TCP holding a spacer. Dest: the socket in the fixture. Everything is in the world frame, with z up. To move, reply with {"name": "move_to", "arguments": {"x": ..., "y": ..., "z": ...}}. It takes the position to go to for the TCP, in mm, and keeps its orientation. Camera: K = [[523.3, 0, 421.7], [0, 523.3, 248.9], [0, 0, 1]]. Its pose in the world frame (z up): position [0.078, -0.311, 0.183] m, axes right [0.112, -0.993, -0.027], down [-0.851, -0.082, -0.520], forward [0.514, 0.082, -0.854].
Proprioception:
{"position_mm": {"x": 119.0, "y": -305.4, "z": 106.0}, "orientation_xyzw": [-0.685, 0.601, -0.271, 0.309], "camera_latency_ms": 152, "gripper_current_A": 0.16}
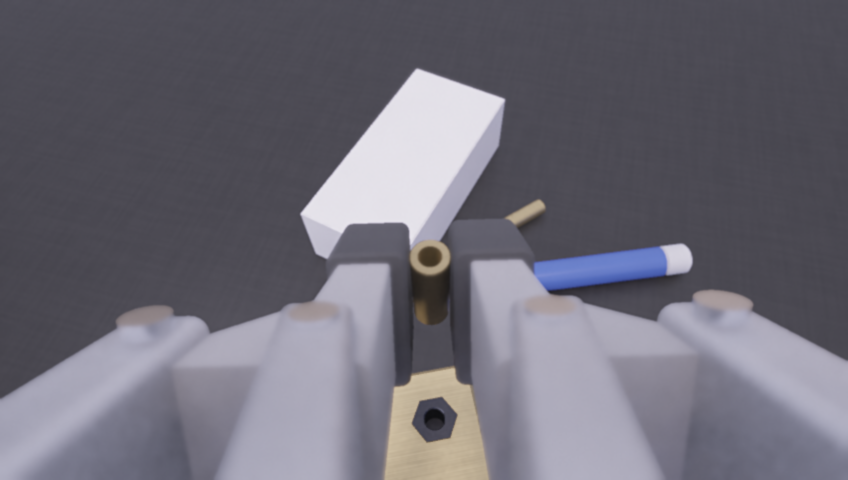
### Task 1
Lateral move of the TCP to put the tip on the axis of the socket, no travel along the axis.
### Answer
{"name": "move_to", "arguments": {"x": 119.0, "y": -305.4, "z": 106.0}}
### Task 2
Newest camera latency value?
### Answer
152 ms
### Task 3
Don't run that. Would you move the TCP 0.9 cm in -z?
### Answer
{"name": "move_to", "arguments": {"x": 119.0, "y": -305.4, "z": 97.0}}
